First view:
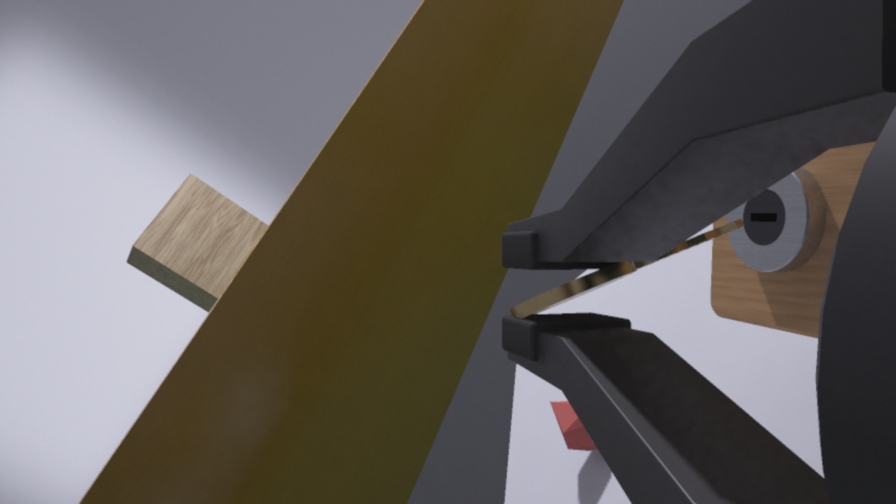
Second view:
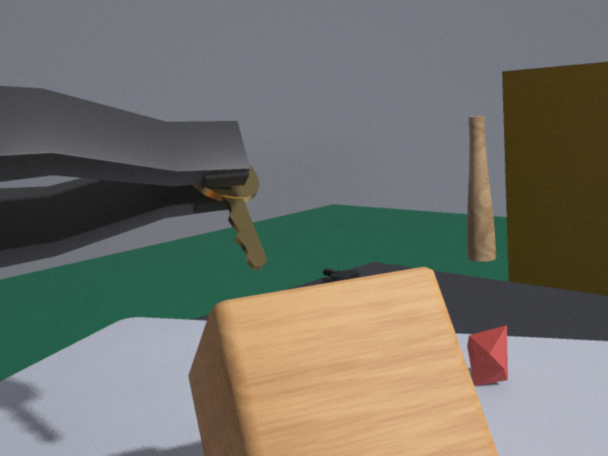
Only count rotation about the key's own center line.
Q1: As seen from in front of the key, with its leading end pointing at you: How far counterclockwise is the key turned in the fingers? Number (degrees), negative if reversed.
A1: -15

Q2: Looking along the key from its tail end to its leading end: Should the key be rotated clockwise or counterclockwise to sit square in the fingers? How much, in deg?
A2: 15° clockwise
